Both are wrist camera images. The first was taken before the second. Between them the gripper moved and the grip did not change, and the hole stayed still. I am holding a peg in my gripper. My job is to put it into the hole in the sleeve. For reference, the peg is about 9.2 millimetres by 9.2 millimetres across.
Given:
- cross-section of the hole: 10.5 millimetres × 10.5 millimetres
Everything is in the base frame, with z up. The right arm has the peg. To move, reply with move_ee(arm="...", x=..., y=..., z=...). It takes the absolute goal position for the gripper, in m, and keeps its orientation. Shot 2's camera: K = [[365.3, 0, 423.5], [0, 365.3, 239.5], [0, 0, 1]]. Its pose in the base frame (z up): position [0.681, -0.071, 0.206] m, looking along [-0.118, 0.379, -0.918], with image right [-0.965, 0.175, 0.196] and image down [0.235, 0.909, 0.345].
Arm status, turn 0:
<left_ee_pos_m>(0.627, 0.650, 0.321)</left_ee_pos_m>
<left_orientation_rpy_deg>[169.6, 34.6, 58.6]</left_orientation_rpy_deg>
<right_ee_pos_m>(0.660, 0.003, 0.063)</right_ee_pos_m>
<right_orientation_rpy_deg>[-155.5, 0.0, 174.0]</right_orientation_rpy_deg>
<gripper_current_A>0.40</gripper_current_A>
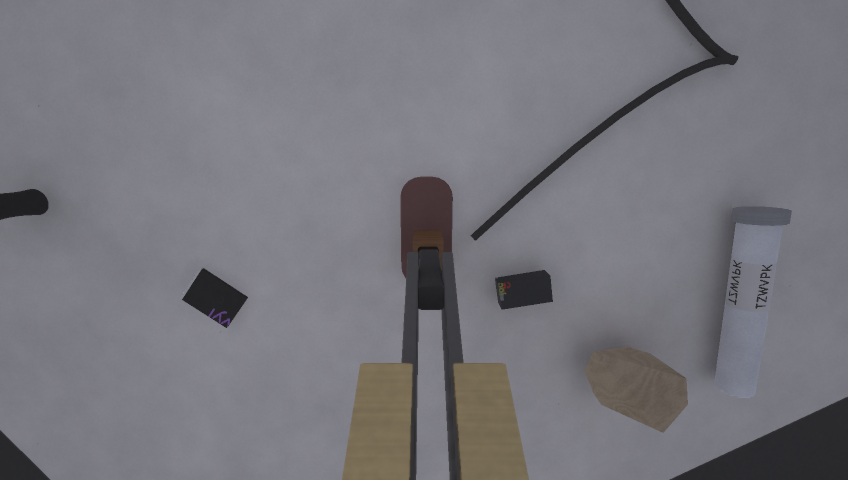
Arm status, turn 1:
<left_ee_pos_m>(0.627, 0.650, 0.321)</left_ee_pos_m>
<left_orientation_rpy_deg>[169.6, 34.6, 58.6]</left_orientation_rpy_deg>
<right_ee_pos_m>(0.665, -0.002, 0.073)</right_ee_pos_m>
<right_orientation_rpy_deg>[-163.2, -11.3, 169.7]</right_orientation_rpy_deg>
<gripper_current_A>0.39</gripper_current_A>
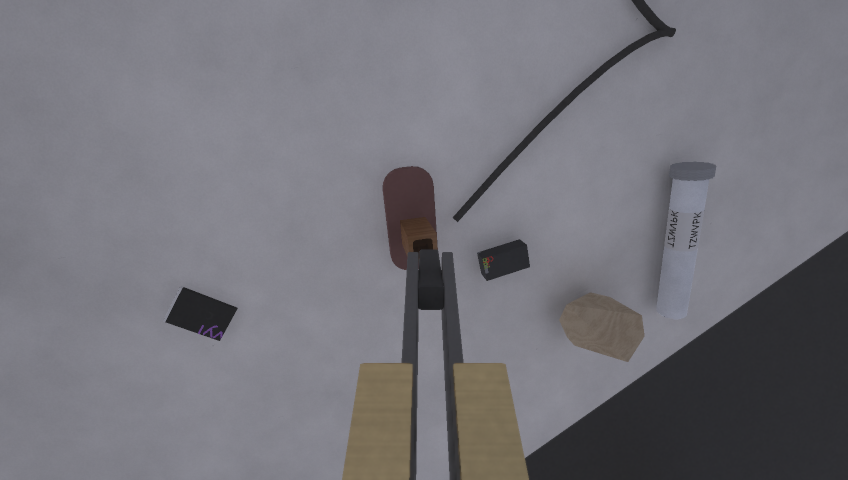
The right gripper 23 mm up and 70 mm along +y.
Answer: move_ee(arm="right", x=0.665, y=0.068, z=0.096)
